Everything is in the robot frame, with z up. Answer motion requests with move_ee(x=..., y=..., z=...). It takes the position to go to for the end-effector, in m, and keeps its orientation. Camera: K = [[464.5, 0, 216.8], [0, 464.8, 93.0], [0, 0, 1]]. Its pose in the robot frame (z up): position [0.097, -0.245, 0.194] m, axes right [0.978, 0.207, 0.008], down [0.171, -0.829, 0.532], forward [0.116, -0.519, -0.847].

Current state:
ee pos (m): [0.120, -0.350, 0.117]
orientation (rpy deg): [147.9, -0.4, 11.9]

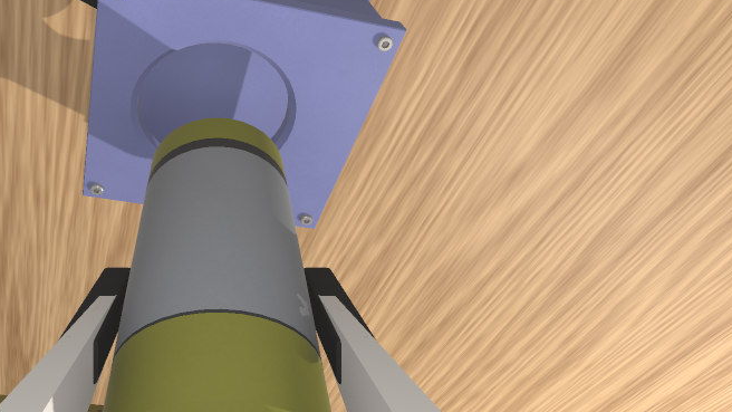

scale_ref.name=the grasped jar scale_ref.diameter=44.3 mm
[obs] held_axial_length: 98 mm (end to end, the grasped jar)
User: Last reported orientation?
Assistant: [147.9, -0.4, 11.9]
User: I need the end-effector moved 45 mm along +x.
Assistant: move_ee(x=0.165, y=-0.350, z=0.117)
